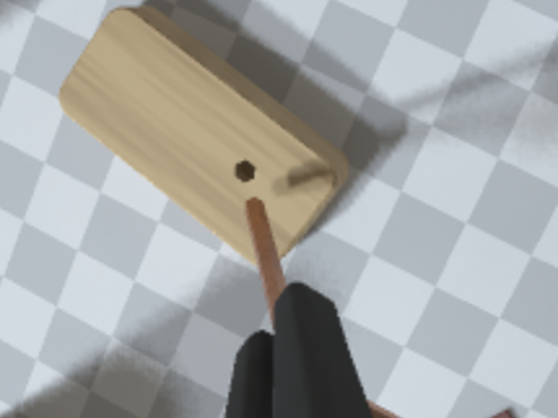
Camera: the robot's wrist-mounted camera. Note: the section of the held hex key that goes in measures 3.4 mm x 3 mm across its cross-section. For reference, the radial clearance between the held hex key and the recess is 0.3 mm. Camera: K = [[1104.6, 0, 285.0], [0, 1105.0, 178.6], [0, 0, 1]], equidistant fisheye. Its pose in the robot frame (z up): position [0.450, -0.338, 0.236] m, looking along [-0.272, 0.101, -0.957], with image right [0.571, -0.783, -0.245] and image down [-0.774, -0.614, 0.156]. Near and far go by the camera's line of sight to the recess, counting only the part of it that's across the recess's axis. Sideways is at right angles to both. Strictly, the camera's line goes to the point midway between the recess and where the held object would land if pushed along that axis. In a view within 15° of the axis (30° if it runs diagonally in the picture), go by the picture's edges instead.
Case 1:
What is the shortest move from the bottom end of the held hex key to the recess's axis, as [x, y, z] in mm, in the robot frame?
[2.1, 5.4, 0.0]
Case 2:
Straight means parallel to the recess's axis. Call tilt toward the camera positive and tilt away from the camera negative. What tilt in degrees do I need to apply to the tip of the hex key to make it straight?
+12°
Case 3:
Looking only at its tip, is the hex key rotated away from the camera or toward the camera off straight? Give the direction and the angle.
Away from the camera, 12°
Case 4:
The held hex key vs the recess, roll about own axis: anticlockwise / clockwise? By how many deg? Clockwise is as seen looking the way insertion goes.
Unclear from this view: somewhere between 8° clockwise and 24° anticlockwise. A closer look or another angle would help.
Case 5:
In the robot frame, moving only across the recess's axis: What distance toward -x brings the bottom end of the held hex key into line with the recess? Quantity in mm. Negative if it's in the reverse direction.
-2.1
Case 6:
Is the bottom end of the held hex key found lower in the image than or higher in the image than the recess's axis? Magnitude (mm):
lower, 5.8 mm
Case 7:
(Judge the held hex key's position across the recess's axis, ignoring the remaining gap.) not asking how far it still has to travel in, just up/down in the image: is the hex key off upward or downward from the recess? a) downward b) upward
a
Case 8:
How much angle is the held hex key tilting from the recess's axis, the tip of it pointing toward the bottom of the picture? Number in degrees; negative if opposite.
-21
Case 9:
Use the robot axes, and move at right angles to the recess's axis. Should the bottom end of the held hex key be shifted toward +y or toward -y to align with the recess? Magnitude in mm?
+y, 5.4 mm
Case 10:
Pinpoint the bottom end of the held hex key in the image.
(253, 205)
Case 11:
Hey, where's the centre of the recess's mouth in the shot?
(244, 171)
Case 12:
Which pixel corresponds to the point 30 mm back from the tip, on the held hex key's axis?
(274, 284)
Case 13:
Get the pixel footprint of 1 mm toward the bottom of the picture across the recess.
5.8
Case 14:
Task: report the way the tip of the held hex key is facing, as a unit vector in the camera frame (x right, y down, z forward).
[-0.12, -0.35, 0.93]
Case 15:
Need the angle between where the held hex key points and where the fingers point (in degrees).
7°
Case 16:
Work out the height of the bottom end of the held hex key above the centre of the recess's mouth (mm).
5.5 mm
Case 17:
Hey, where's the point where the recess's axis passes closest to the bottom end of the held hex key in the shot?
(235, 176)
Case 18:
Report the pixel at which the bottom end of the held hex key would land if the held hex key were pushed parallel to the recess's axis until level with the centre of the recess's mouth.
(262, 199)
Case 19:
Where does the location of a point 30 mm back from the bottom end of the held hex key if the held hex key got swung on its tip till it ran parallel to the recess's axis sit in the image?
(196, 243)
